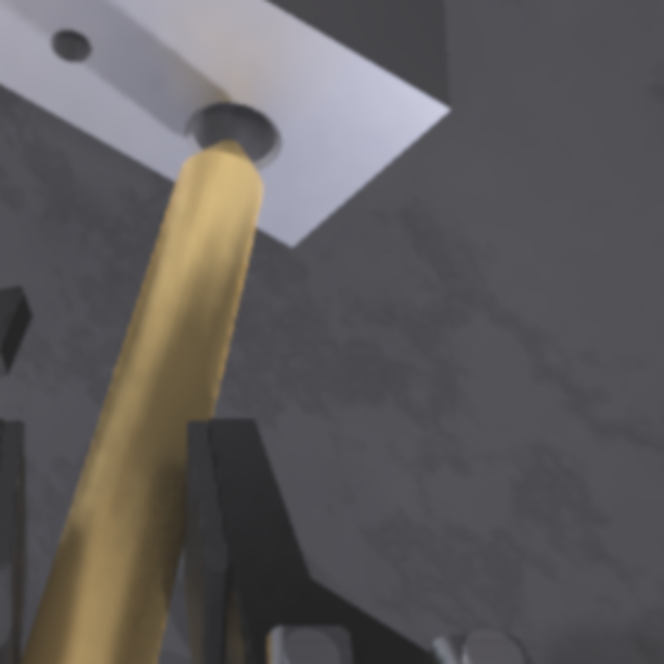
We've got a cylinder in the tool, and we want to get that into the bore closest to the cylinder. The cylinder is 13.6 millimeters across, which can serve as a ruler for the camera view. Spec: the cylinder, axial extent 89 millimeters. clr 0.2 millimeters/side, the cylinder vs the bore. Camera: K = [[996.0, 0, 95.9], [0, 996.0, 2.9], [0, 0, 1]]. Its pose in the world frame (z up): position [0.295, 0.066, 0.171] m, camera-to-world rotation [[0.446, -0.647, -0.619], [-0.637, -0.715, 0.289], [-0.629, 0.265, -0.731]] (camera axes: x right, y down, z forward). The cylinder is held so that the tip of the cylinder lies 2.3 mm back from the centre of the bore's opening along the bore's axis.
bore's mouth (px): x=232, y=138
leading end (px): x=230, y=148
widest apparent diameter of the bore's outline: 85 px
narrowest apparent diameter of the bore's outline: 61 px
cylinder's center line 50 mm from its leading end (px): x=156, y=416
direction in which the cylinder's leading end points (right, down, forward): [0.29, -0.57, 0.77]
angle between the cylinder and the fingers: 26°
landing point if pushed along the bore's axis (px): x=232, y=139
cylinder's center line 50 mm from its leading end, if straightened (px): x=176, y=422

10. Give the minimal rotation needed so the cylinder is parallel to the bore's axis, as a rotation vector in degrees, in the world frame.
[3, 1, 1]

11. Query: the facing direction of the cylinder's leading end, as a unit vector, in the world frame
[0.02, 0.44, -0.90]

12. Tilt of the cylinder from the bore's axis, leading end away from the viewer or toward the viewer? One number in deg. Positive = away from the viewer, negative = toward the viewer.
0

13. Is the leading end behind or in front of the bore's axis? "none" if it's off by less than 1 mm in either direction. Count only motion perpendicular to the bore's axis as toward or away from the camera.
none

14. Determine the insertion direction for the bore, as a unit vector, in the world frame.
[0.00, 0.48, -0.87]

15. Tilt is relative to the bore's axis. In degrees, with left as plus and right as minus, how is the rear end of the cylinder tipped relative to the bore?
+3°

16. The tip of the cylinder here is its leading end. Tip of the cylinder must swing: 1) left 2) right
1
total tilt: 3°
